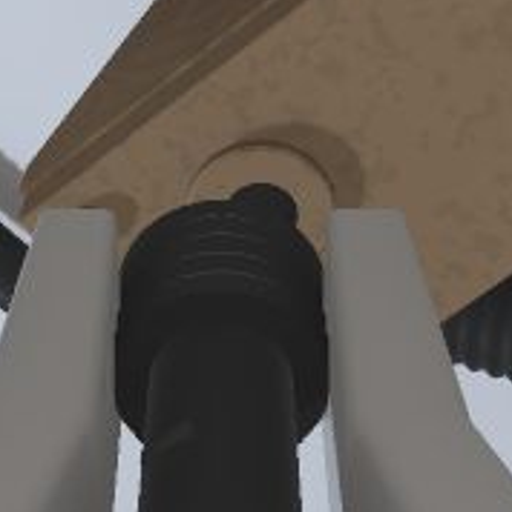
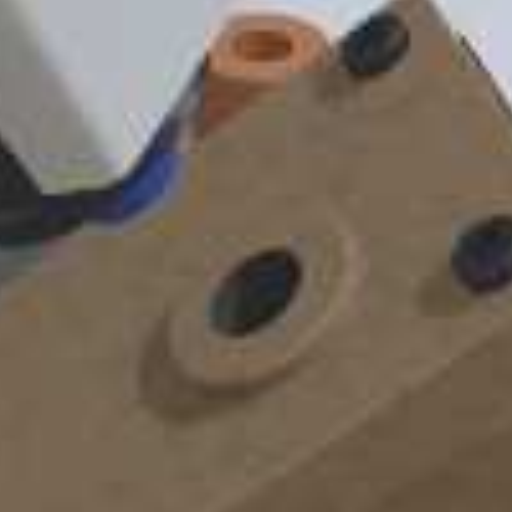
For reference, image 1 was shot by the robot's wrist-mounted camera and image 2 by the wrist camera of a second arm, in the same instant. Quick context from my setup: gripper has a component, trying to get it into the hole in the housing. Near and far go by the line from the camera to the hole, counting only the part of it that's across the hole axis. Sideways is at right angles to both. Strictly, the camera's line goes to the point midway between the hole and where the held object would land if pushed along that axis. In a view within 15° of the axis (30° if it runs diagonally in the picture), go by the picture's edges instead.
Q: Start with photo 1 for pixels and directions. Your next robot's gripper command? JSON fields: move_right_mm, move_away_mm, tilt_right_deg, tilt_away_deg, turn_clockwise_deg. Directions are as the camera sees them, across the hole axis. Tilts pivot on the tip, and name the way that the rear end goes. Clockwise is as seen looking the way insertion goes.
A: {"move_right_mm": 4.0, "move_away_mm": 4.8, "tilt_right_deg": 0, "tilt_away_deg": -1, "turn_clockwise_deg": 0}
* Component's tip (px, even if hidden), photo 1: (222, 263)
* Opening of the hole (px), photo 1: (261, 216)
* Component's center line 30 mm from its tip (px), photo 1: (220, 474)
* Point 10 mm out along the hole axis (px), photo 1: (263, 263)
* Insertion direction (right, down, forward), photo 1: [0.00, -0.31, 0.95]
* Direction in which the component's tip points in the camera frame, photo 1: [0.01, -0.32, 0.95]
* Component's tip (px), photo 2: (130, 180)
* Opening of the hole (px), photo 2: (255, 292)
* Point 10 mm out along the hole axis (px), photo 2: (177, 206)
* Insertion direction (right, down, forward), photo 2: [0.56, 0.50, 0.66]
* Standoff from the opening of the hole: 17.8 mm
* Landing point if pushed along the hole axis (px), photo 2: (278, 342)
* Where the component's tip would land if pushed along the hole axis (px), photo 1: (222, 177)
